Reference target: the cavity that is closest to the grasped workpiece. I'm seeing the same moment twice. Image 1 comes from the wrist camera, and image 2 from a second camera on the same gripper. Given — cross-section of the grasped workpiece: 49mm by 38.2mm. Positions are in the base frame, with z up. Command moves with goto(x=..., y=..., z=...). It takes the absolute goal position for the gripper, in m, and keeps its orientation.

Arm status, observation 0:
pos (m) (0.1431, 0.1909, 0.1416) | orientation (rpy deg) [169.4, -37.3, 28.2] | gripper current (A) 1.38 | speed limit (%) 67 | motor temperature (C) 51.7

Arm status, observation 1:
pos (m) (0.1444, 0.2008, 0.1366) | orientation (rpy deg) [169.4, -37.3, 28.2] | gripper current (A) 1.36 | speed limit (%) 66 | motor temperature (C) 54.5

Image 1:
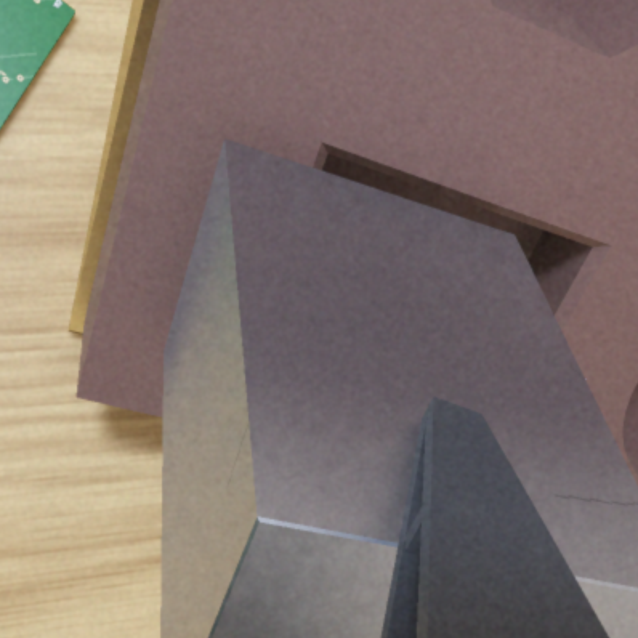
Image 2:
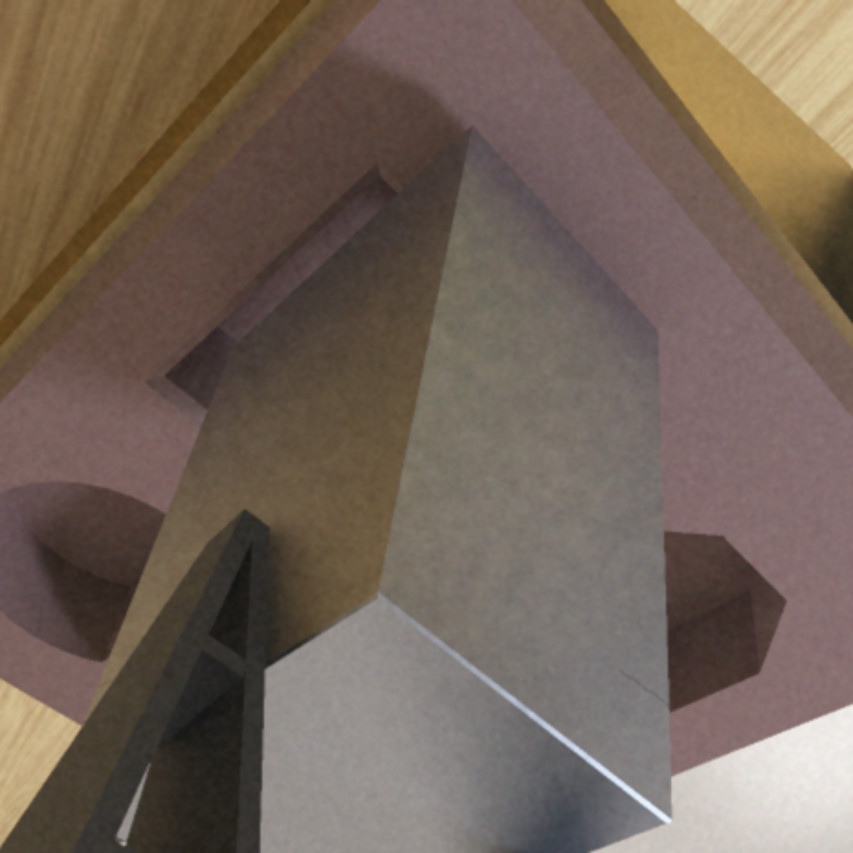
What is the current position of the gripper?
(0.1444, 0.2008, 0.1366)
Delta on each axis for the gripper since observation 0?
(0.0013, 0.0099, -0.0050)
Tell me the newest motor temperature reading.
54.5 C
